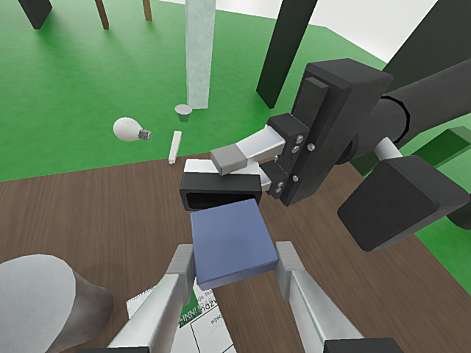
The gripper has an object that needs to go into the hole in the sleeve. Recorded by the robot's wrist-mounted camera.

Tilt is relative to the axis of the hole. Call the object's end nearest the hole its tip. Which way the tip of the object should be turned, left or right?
It should be turned to the right.
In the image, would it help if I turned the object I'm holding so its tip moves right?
Yes
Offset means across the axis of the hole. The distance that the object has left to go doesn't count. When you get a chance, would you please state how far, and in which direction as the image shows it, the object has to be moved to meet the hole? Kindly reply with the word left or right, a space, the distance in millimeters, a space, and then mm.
left 1.8 mm
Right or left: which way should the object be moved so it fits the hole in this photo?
left
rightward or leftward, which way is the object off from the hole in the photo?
rightward
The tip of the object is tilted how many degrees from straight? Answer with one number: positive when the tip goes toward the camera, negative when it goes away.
-3°
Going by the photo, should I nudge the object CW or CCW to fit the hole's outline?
Nudge it 5° CW.
